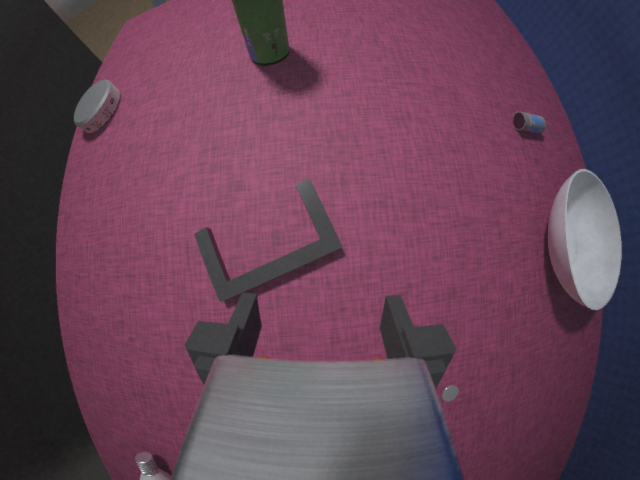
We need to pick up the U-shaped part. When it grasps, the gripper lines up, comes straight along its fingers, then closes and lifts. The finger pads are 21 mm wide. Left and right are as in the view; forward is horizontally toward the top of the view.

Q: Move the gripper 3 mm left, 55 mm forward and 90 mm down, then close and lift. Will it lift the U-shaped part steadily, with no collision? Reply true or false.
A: false

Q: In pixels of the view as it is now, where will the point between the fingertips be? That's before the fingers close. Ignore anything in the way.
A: (317, 229)

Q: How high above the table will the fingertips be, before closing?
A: 20 mm

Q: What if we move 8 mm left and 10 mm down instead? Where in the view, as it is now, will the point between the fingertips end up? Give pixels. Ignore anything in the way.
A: (305, 309)

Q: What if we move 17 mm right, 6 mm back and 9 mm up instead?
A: (358, 327)
